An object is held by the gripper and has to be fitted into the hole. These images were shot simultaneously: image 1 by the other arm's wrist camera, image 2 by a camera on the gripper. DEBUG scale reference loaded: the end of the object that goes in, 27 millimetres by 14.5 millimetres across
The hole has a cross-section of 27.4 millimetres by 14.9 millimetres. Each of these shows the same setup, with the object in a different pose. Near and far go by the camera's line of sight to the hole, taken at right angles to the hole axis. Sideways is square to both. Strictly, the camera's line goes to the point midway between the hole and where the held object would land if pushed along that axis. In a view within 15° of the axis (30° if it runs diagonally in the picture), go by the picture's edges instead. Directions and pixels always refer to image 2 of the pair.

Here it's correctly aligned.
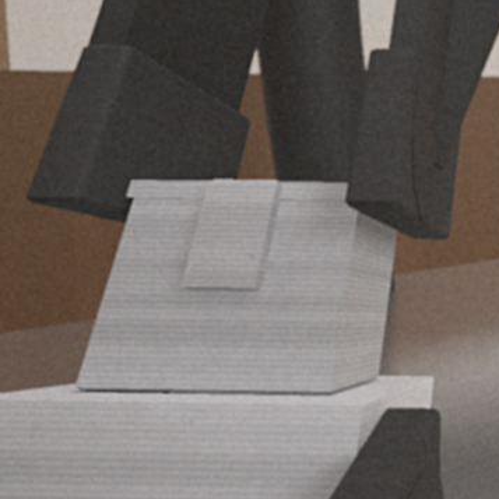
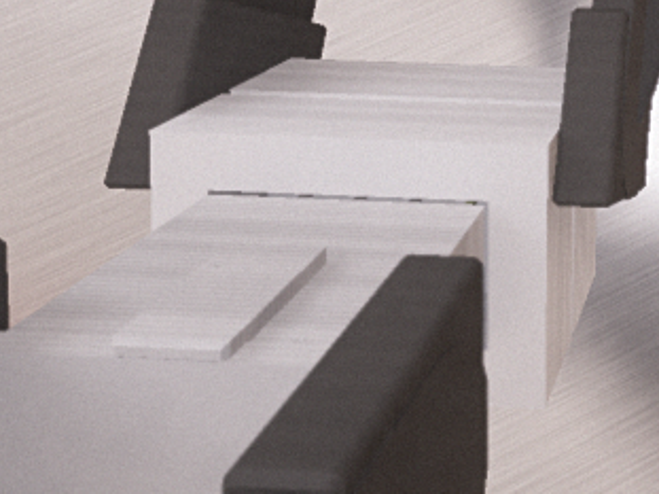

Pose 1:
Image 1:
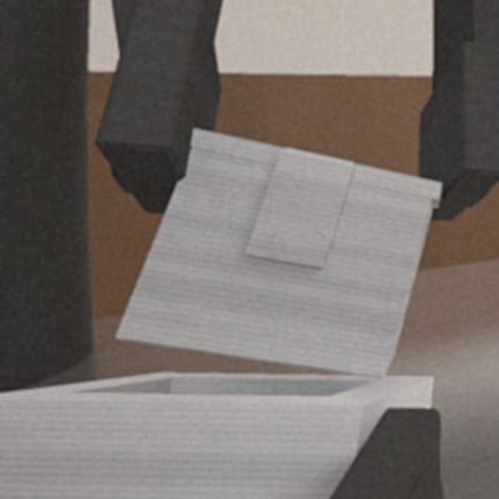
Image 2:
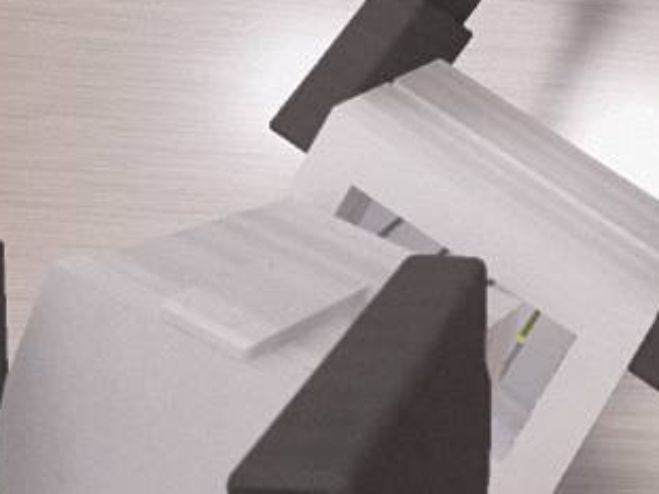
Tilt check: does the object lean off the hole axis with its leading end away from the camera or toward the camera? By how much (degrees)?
away, 1.6°

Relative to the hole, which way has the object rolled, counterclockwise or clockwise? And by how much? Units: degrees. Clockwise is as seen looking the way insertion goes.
counterclockwise, 14.7°

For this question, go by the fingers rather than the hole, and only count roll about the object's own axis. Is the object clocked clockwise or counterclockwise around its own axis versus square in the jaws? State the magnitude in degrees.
clockwise, 15.2°

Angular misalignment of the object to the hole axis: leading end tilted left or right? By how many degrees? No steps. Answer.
right, 10.6°
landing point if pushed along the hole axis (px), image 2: [401, 299]

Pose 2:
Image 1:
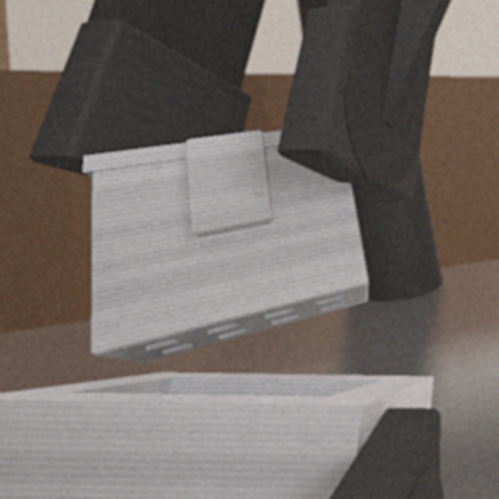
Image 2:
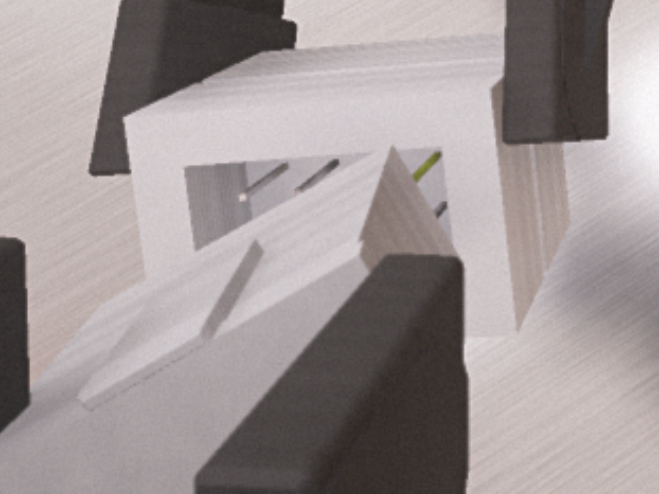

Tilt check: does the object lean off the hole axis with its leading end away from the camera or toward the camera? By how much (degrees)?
away, 14.5°

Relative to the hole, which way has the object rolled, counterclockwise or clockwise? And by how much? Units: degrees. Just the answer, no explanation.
counterclockwise, 20.8°

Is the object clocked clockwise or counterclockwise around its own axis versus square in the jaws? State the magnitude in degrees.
counterclockwise, 27.7°
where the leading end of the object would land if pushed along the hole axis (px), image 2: [332, 242]

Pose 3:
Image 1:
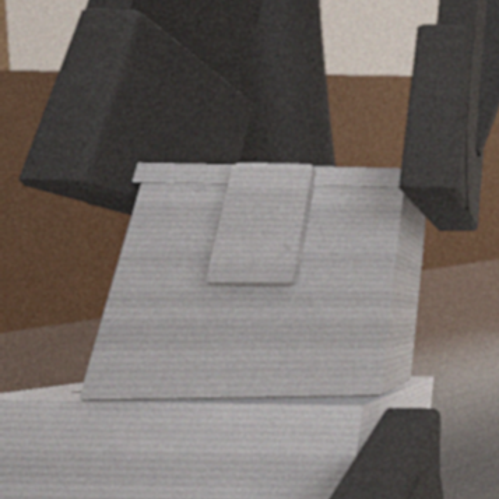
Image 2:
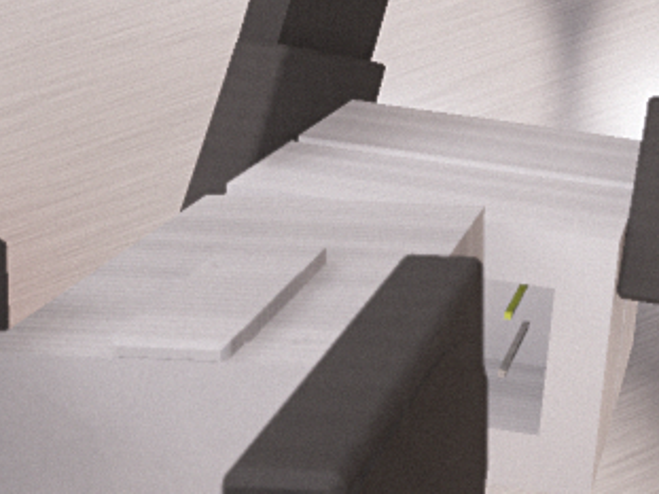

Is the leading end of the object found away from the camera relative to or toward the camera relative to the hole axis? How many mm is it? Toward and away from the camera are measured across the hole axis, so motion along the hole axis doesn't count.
toward, 2 mm

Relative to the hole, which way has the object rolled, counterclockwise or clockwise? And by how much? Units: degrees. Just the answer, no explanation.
counterclockwise, 5.5°

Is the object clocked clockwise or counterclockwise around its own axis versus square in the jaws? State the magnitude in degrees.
0.0°

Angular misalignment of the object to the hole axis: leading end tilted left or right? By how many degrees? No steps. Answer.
left, 0.8°
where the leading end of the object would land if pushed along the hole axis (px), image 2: [349, 269]
